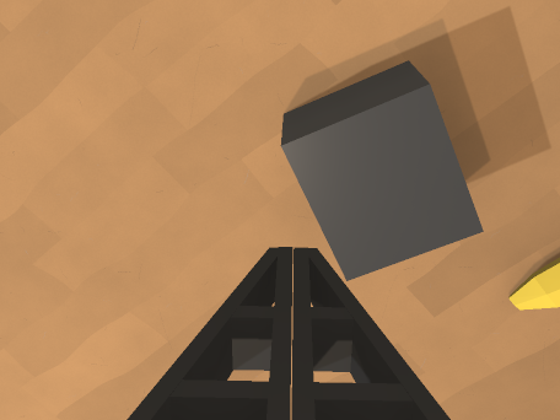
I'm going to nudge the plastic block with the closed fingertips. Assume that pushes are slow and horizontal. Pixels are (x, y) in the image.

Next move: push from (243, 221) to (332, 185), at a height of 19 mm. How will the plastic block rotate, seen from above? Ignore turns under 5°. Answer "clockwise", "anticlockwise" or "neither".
neither

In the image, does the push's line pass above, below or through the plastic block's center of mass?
Through it
